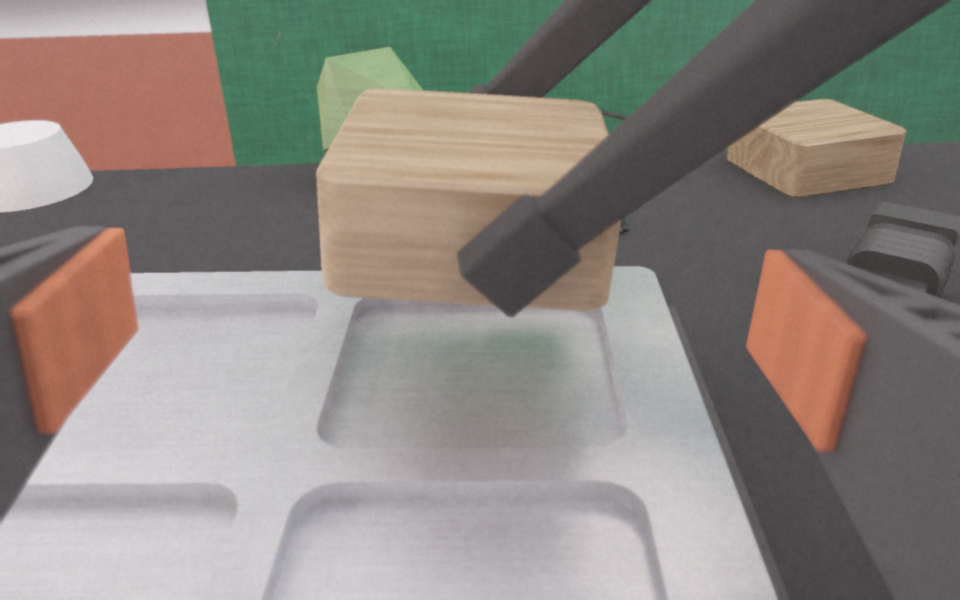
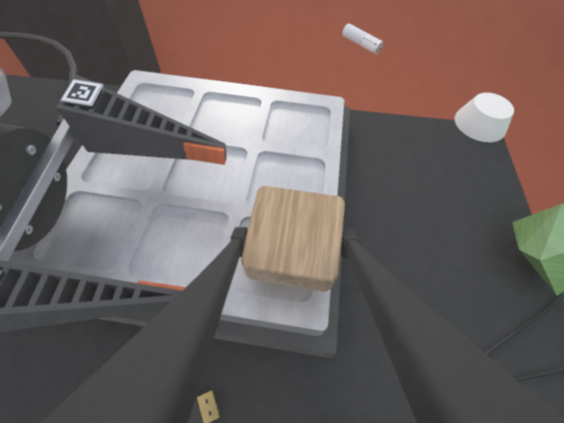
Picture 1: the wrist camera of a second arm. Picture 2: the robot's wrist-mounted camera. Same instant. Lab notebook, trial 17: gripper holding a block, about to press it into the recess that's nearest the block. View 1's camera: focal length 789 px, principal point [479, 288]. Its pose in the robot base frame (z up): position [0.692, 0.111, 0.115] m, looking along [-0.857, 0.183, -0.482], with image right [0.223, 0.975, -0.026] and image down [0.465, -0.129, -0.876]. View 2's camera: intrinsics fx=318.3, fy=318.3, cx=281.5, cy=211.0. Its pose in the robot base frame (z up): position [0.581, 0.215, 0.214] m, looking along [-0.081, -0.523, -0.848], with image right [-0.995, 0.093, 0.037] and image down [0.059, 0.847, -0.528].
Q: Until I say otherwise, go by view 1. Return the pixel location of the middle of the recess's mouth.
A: [474, 357]

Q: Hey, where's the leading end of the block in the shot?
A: [470, 240]

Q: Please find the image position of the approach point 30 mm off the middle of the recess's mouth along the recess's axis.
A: [469, 209]

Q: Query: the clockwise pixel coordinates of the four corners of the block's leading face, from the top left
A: [367, 185], [582, 198], [605, 313], [323, 295]

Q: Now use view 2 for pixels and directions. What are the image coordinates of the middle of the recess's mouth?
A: [273, 256]

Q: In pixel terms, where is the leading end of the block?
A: [293, 244]

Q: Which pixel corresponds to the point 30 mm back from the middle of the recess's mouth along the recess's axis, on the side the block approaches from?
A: [274, 233]

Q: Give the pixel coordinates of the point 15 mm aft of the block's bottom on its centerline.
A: [294, 234]

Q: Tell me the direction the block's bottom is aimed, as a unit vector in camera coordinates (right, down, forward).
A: [0.00, 0.46, 0.89]

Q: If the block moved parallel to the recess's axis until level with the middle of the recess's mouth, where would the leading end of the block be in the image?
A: [291, 258]

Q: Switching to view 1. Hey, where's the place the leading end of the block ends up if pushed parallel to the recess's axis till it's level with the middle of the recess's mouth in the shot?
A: [473, 326]

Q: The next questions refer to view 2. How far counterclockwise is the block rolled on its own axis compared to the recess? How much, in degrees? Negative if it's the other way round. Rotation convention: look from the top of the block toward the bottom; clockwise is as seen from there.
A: -1

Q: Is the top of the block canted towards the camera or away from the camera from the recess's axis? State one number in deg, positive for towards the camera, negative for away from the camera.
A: +4

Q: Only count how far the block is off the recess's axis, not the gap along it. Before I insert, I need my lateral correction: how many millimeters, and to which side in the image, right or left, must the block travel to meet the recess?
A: 10.9 mm, left

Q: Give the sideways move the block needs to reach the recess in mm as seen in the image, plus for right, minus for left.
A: -10.9 mm

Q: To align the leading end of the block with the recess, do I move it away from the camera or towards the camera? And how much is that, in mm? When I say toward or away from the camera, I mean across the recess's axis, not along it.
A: 0.2 mm away

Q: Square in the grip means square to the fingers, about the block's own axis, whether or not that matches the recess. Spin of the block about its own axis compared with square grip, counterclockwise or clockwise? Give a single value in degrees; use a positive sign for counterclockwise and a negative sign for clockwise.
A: -8
